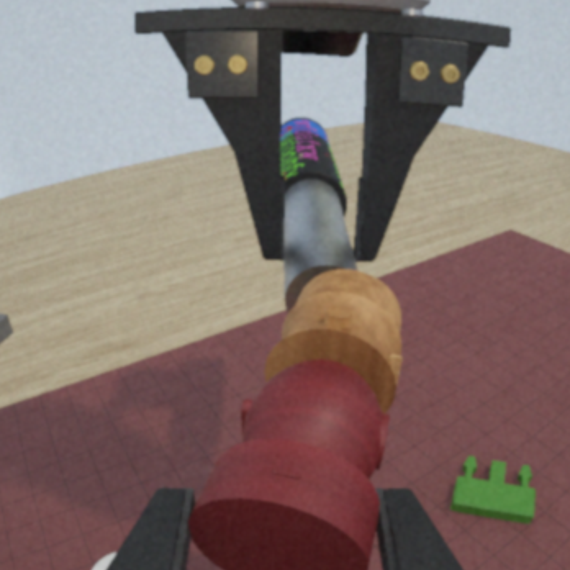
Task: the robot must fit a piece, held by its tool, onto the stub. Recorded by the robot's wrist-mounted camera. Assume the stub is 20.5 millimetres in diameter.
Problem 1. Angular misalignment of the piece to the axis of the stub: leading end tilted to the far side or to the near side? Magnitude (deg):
far side, 4°
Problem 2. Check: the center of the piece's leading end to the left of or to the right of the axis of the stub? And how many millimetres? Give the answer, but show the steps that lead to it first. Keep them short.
Leading end at (348, 315), stub at (324, 299)
Gap along the axis ≈ 6.9 mm
Pushed straight on, it lands at (345, 299)
Its miss has a component of 21.1 px right
Scale that way ≈ 3.88 px/mm
Offset = 21.1 / 3.88 = 5.4 mm
Answer: right, 5.4 mm
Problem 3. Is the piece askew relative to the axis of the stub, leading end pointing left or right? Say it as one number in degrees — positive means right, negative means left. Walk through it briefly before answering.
Leading end at (348, 315)
50 mm back along its center line: (302, 472)
If it were straight, that would be at (378, 480)
The difference has a component of 74.2 px left
At about 5.73 px/mm, that's 74.2 / 5.73 = 12.9 mm
Its tail end leans asin(12.9 / 50) = 15° that way, so its leading end points right
Answer: 15
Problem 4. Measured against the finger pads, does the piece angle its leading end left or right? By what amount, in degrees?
right, 15°
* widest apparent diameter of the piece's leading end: 105 px
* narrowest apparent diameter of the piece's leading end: 86 px
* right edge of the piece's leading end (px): (401, 313)
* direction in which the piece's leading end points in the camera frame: [0.29, -0.52, 0.80]
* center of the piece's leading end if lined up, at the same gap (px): (326, 315)
